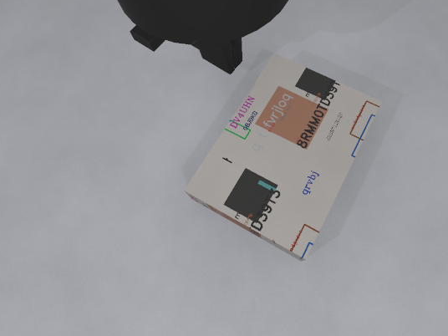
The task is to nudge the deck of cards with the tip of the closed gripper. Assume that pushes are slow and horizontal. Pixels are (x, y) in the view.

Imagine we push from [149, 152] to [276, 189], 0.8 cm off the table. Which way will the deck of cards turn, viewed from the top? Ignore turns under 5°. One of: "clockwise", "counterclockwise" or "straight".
counterclockwise
